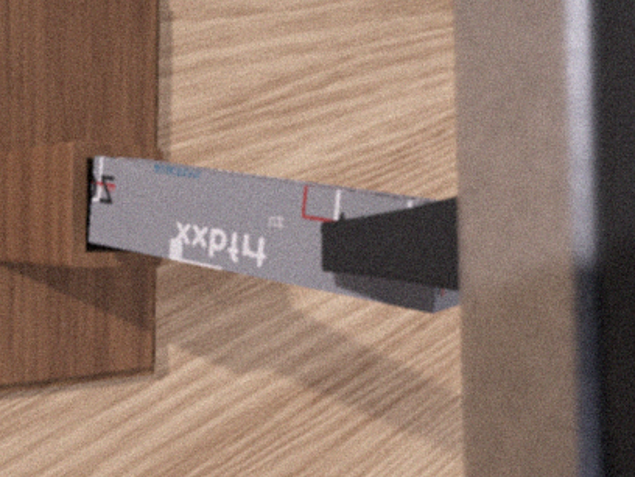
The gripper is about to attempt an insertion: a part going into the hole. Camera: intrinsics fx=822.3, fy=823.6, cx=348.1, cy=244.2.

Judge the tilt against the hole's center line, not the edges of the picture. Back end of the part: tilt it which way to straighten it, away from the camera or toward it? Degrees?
Toward the camera, 16°

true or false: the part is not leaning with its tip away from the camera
true

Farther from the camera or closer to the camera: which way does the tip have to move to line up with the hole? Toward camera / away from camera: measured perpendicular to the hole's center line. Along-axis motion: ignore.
farther

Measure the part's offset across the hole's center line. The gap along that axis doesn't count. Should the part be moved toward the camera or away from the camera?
away from the camera

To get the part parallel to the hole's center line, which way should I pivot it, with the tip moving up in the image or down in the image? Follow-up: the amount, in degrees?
down, 9°

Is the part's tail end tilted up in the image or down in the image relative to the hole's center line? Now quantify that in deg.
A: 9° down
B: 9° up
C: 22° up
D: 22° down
A

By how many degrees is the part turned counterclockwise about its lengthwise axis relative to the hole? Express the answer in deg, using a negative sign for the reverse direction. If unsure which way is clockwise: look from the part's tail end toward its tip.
2

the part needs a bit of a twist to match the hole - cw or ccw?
cw

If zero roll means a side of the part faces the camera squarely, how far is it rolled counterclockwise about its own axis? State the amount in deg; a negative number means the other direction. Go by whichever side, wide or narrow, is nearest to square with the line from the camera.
8

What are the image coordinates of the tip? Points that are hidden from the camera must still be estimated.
[114, 198]

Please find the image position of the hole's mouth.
[119, 206]

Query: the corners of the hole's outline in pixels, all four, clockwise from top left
[86, 157], [151, 162], [150, 252], [85, 252]

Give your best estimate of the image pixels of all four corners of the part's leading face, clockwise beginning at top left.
[94, 155], [139, 158], [133, 238], [88, 241]

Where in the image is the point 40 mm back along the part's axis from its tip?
[290, 229]

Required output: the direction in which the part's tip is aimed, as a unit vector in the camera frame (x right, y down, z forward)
[-0.87, -0.15, 0.47]

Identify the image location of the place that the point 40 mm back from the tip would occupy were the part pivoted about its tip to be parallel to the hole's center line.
[243, 193]

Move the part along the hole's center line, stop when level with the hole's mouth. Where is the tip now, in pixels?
[104, 199]
